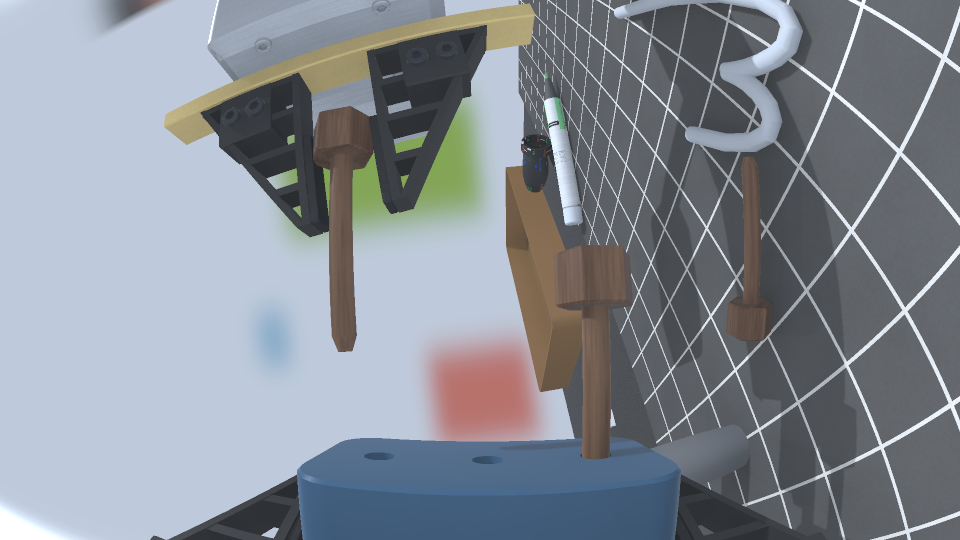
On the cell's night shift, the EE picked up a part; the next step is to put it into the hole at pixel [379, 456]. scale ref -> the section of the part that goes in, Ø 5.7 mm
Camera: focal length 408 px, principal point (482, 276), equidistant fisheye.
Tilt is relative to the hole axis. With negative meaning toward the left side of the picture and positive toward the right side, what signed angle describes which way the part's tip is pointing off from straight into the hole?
+5°
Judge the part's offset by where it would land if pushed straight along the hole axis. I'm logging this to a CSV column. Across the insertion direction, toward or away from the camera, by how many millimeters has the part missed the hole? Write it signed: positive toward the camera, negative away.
-9.5
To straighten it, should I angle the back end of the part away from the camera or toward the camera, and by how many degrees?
Toward the camera, 2 degrees
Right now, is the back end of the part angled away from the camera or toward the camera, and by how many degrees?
Away from the camera, 2 degrees
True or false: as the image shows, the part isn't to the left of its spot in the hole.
False
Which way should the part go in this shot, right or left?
It should go right.
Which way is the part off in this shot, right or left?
It's off to the left.
